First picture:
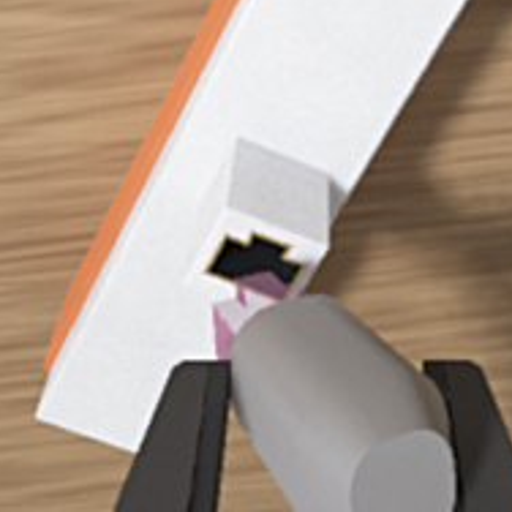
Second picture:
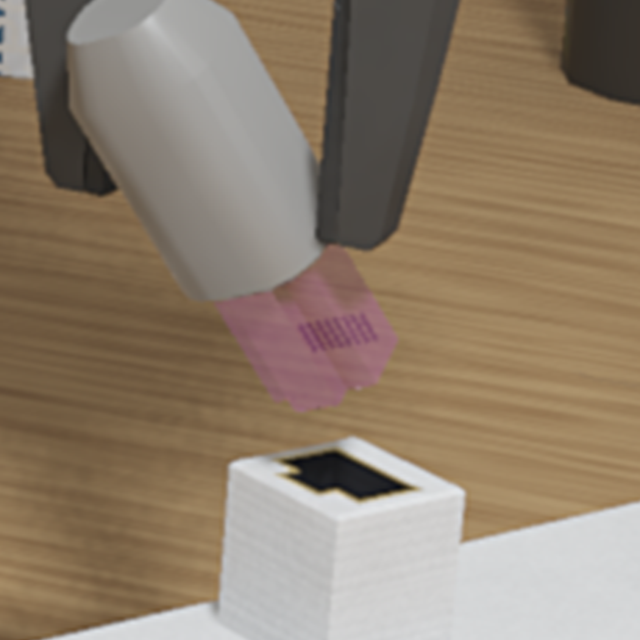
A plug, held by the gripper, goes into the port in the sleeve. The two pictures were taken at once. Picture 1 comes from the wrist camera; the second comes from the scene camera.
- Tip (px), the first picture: (254, 317)
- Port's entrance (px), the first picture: (254, 268)
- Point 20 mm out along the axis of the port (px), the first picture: (242, 391)
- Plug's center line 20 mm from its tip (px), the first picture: (308, 380)
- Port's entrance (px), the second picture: (346, 474)
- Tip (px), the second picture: (337, 372)
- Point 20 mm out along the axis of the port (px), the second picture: (363, 277)
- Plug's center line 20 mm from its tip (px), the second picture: (240, 210)
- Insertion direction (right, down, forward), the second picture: [-0.06, 0.97, 0.25]
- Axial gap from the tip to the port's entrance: 0.0109 m
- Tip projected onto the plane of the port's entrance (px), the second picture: (328, 479)
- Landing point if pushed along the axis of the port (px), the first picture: (260, 256)
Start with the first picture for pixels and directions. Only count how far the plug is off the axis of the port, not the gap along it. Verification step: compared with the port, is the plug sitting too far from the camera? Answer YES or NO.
NO
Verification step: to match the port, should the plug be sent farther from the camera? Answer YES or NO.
YES
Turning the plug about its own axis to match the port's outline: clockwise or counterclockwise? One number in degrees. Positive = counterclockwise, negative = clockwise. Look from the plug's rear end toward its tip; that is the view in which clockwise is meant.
-26
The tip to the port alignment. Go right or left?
Left
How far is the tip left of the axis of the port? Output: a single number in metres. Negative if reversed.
-0.0007
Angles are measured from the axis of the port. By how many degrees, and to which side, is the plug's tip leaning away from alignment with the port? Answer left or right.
20 degrees, left
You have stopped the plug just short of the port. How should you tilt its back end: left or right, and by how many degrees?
Left, 20°
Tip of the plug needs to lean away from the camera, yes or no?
No
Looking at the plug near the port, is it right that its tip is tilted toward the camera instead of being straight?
No
